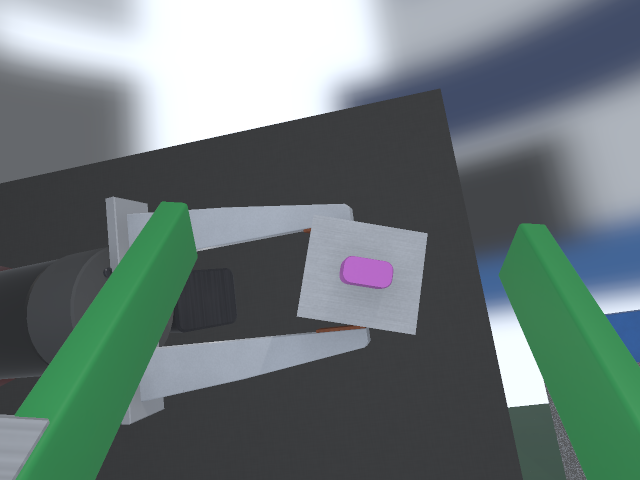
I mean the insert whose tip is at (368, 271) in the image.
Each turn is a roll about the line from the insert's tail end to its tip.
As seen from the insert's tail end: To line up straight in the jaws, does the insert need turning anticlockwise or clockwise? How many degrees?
16 deg clockwise

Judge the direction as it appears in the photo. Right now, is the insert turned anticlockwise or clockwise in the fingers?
Clockwise

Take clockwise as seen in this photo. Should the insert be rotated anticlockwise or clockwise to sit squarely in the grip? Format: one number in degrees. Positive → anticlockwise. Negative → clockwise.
16

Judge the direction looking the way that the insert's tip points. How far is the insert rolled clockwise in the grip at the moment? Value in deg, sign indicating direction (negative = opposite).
-16
